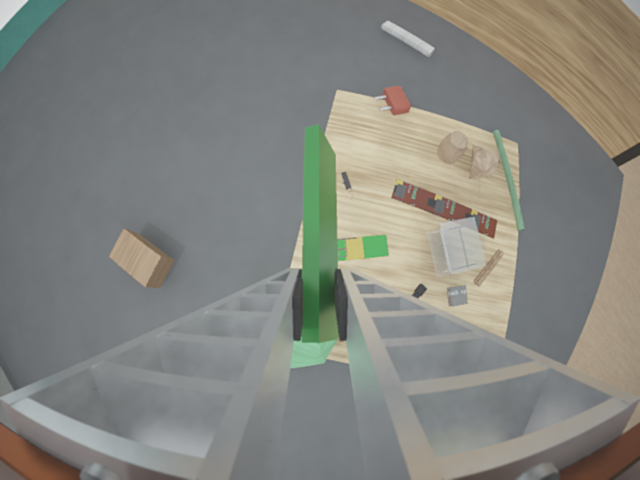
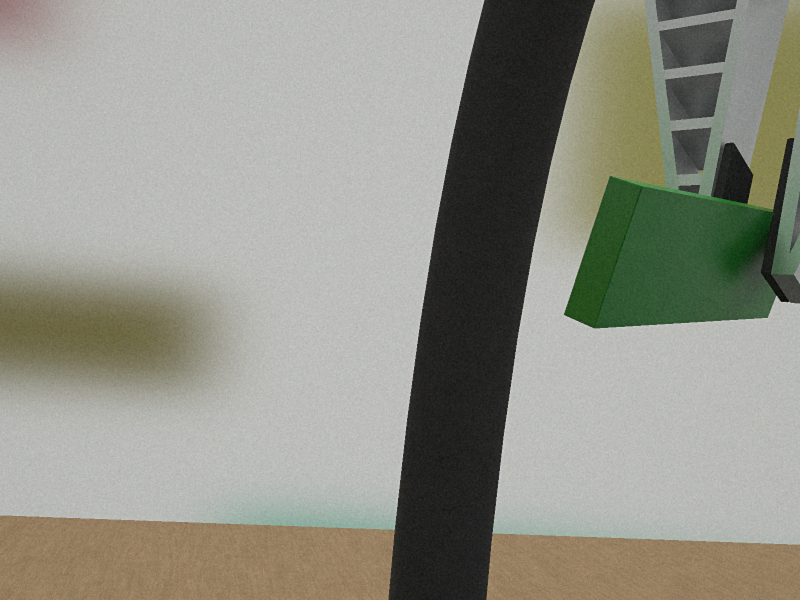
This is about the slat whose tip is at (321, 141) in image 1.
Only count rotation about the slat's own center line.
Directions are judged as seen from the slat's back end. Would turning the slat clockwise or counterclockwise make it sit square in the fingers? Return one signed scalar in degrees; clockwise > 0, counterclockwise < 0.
19
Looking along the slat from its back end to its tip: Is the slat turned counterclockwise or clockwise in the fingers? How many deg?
counterclockwise, 19°
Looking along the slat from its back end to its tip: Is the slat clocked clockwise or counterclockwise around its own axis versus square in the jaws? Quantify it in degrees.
counterclockwise, 19°
